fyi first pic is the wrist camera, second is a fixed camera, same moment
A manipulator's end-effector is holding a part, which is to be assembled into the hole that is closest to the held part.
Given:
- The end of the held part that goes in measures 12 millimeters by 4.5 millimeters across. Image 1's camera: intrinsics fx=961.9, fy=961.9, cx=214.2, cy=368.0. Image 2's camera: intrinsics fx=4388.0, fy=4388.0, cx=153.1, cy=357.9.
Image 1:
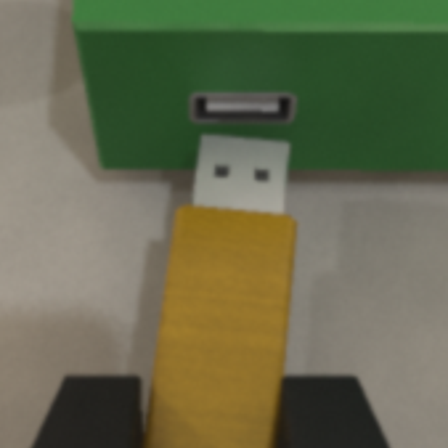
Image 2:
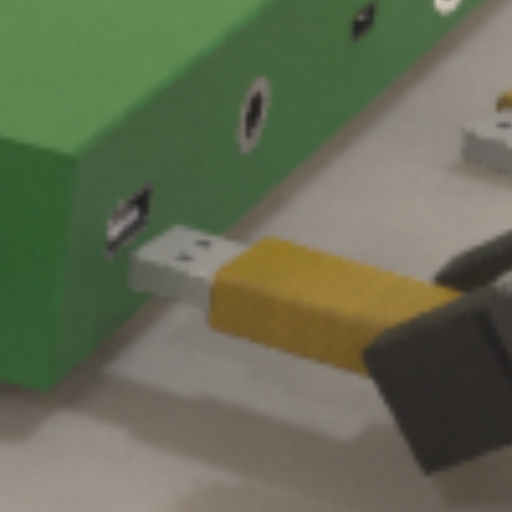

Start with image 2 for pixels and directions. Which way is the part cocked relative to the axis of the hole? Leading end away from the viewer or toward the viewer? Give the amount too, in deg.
Away, 6 degrees
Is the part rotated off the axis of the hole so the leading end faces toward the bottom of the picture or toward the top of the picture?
Up
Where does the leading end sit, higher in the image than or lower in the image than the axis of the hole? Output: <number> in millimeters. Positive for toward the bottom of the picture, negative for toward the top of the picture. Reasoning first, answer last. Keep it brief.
Leading end at (151, 255), hole at (128, 220)
Gap along the axis ≈ 3.3 mm
Pushed straight in, it lands at (127, 248)
Its miss has a component of 28.5 px toward the bottom of the picture
Scale that way ≈ 8.14 px/mm
Offset = 28.5 / 8.14 = 3.5 mm
So: +3.5
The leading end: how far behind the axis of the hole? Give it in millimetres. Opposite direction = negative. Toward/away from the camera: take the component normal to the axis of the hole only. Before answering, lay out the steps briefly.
Image 2: leading end at (151, 255), hole at (128, 220)
Image 1: leading end at (245, 146), hole at (242, 108)
Let g be the gap along the axis, d the offset away from image 2's camera, and s the offset downward in image 2
s ≈ 3.5 mm
In image 2 it looks 3.8 mm out along the axis: 0.95 g + 0.32 d = 3.8
In image 1 it looks 0.3 mm across the axis (right is positive): 0.9 d - 0.45 s = 0.3
Solving: g = 3.3 mm, d = 2.1 mm
So: +2.1
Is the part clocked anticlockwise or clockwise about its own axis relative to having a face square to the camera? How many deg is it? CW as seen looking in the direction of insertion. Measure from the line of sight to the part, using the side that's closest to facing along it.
Anticlockwise, 25 degrees
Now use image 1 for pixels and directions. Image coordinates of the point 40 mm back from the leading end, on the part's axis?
(213, 426)
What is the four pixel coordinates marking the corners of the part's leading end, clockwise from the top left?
(201, 132), (290, 141), (288, 160), (201, 152)
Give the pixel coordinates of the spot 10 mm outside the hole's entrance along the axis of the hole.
(243, 173)
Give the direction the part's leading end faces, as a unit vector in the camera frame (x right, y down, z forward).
[0.11, -0.93, 0.36]
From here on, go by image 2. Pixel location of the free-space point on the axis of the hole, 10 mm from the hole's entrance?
(204, 239)
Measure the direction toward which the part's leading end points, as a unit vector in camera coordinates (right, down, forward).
[-0.87, -0.28, 0.40]
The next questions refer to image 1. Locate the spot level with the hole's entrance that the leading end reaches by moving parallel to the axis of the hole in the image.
(245, 126)
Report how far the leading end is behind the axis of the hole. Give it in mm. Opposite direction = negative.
+4.1
